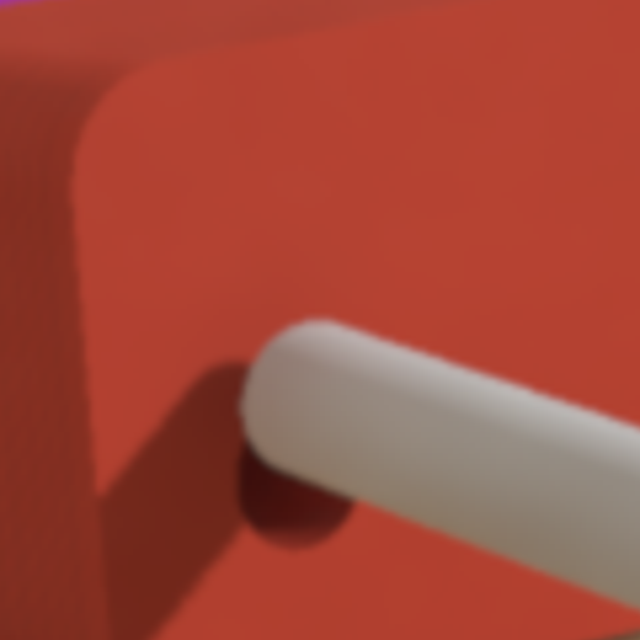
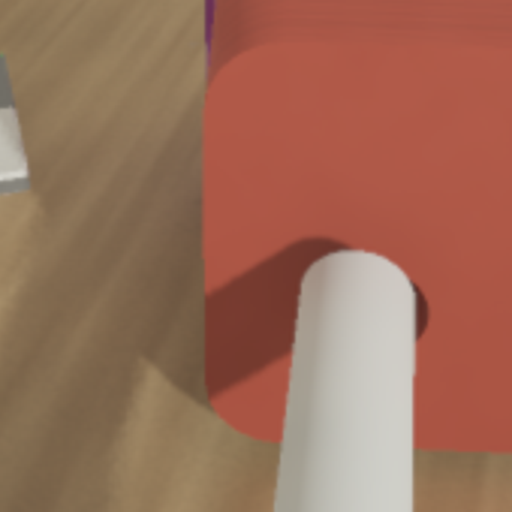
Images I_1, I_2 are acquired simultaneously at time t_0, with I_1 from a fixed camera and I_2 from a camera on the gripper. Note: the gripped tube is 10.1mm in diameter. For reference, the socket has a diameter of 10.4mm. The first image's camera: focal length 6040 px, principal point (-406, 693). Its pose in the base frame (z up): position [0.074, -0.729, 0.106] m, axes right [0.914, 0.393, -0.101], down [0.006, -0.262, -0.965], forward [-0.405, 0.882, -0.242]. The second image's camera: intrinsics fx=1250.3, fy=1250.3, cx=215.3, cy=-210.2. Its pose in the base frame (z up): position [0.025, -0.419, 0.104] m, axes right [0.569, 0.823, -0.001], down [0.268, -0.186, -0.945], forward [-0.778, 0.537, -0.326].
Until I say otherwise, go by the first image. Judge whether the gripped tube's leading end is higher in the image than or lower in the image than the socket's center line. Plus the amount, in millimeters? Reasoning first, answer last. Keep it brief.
Tip at (310, 397), socket at (300, 473)
Gap along the axis ≈ 4.8 mm
Pushed straight in, it lands at (268, 389)
Its miss has a component of 75.9 px up in the image
Scale that way ≈ 15.1 px/mm
Offset = 75.9 / 15.1 = 5.0 mm
So: higher, 5.0 mm

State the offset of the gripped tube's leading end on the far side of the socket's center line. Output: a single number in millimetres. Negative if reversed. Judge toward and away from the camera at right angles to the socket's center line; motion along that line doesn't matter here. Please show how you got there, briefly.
The first image: tip at (310, 397), socket at (300, 473)
The second image: tip at (357, 295), socket at (373, 313)
Let g be the gap along the axis, d the offset away from the first image's camera, and s the offset downward in the first image
s ≈ -5.0 mm
In the first image it looks -0.5 mm out along the axis: 0.6 g + 0.8 d + 0.01 s = -0.5
In the second image it looks -1.3 mm across the axis (right is positive): 0.89 d - 0.46 s = -1.3
Solving: g = 4.6 mm, d = -4.0 mm
So: -4.0

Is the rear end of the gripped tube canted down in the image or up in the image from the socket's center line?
down

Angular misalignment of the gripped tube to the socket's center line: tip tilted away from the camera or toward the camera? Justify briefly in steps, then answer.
If it were straight, the gripped tube would be seen about 36° from end-on
It's seen about 32° from end-on
Its rear end leans 36 - 32 = 4° toward the camera, so its tip points away from the camera
So: away

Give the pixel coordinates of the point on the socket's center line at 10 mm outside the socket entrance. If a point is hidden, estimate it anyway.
(390, 494)

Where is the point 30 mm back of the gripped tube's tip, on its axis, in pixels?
(557, 488)

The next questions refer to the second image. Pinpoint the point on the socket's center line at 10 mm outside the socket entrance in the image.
(381, 396)

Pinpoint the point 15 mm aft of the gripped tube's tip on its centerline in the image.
(347, 436)

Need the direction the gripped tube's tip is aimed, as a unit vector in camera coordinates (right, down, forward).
[0.15, -0.37, 0.92]

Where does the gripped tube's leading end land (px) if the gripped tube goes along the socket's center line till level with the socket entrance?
(354, 259)
